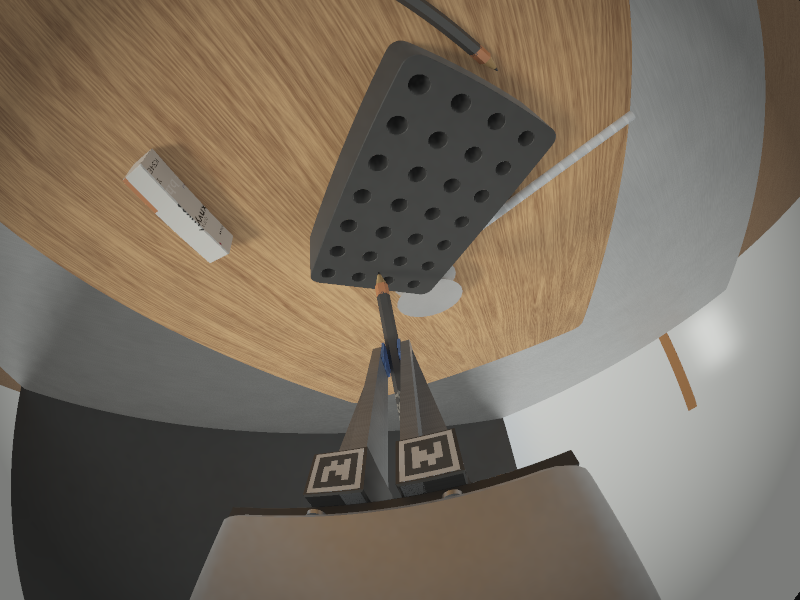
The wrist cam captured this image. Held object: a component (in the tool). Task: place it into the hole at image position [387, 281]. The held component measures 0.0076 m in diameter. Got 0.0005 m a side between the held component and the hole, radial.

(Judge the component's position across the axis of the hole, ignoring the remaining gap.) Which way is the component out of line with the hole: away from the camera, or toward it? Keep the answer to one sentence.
It is out of line toward the camera.

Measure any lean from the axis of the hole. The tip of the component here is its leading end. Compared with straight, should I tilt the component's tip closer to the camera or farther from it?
Farther from the camera.

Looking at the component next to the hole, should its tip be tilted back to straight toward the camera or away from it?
Its tip should be tilted back away from the camera.

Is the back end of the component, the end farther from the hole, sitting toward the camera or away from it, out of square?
Away from it

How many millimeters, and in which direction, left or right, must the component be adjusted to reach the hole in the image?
4.1 mm, right

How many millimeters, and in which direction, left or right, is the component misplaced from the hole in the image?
4.1 mm, left
